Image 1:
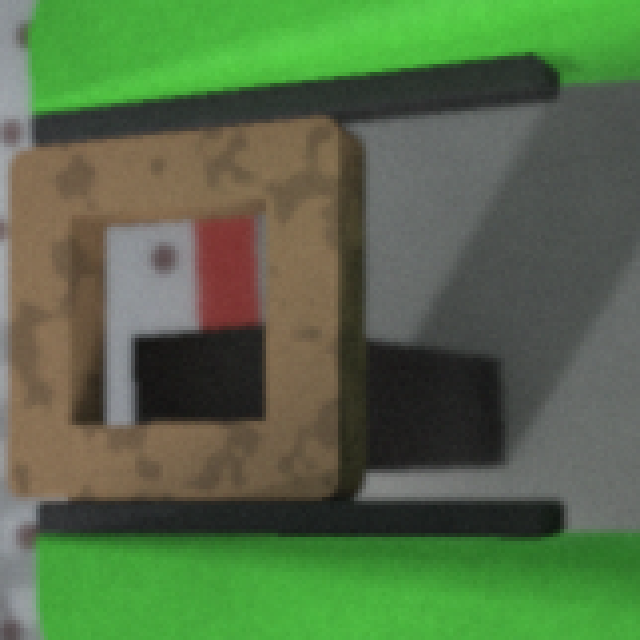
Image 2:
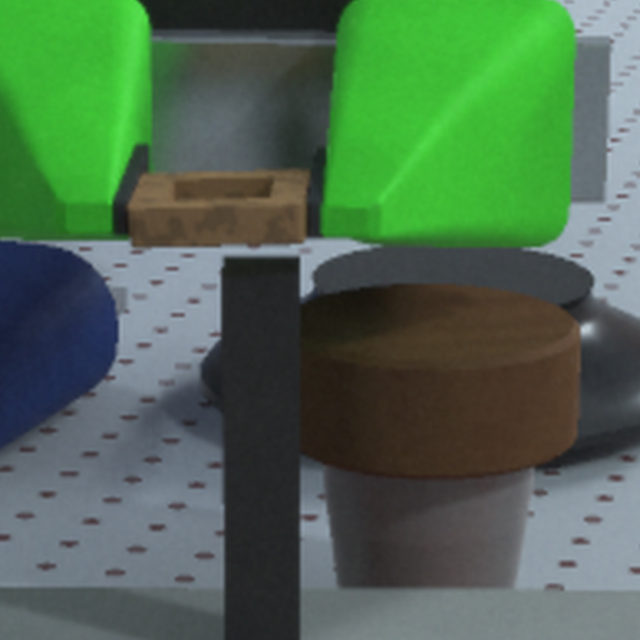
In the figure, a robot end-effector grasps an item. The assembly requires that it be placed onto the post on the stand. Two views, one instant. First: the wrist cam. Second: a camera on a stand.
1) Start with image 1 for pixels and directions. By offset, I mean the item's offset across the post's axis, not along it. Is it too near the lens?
Yes
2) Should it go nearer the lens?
No
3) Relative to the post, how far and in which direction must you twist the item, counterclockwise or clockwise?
Twist it 2.0° counterclockwise.
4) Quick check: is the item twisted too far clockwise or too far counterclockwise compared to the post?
clockwise
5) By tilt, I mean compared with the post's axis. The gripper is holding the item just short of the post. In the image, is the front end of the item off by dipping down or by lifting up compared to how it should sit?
down
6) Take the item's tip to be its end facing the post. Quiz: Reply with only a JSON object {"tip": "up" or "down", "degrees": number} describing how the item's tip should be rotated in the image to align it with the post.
{"tip": "up", "degrees": 2.5}
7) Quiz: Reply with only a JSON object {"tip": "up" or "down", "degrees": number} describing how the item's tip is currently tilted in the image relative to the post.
{"tip": "down", "degrees": 2.5}
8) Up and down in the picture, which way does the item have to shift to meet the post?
Down
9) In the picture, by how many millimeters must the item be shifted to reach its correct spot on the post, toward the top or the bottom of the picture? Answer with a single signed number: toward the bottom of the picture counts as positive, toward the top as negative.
+4.7 mm
